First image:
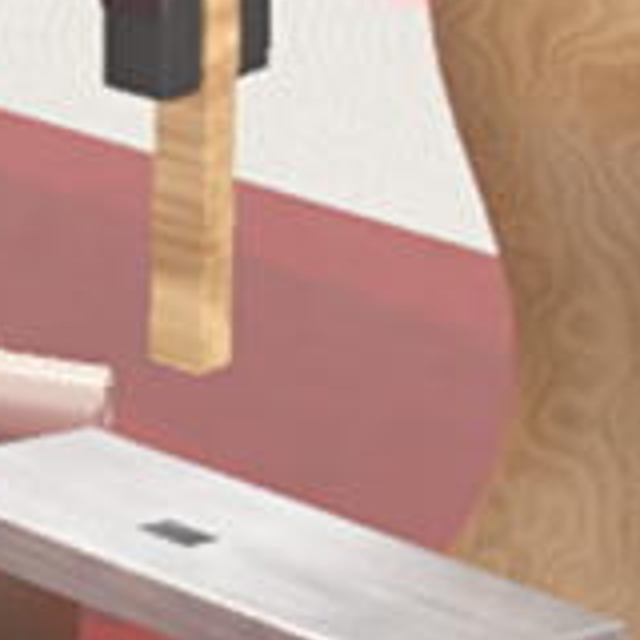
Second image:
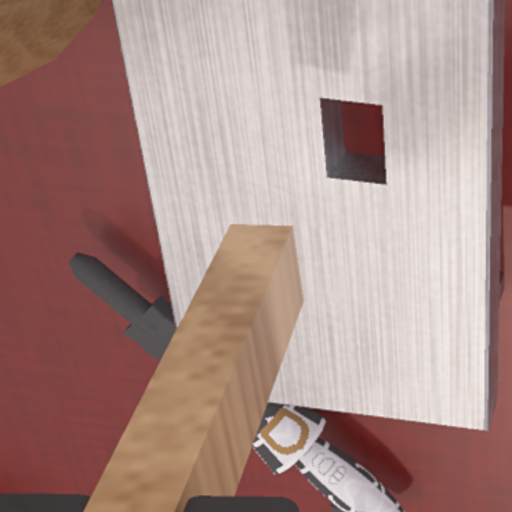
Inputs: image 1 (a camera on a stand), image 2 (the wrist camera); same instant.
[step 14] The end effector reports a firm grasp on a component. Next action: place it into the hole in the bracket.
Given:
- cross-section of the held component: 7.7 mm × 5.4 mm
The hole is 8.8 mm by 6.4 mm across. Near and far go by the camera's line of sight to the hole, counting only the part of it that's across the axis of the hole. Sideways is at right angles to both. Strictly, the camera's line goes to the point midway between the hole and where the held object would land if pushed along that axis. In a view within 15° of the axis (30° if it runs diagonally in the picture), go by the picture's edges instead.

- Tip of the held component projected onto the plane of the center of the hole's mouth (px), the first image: [170, 524]
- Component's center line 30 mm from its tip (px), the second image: [171, 490]
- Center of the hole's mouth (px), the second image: [354, 142]
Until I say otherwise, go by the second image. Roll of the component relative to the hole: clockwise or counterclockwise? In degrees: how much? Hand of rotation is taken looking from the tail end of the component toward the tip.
Counterclockwise, 2°
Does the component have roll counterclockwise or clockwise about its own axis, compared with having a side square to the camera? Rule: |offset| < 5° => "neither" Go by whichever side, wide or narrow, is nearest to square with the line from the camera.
Counterclockwise
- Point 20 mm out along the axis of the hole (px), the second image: [286, 235]
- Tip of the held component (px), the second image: [268, 262]
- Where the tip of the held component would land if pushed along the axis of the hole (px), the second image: [338, 166]
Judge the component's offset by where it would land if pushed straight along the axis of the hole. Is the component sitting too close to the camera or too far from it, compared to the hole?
Too far
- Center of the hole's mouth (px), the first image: [177, 533]
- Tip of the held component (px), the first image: [189, 361]
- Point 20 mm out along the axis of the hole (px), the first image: [197, 369]
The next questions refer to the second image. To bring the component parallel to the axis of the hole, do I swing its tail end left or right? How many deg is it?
Left, 7°
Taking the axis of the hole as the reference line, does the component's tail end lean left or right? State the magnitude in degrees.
Right, 7°
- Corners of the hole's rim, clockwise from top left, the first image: [132, 526], [168, 518], [223, 539], [187, 547]
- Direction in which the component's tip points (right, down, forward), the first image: [-0.01, 0.90, 0.44]
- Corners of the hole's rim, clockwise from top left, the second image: [319, 97], [382, 104], [386, 185], [326, 177]
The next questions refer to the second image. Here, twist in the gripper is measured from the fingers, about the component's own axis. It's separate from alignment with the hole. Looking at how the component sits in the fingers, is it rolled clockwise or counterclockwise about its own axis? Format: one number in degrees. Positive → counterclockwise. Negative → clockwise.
0
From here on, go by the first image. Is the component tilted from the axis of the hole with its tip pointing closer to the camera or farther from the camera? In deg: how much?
Farther, 6°
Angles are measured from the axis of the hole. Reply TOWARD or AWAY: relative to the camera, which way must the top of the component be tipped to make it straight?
AWAY
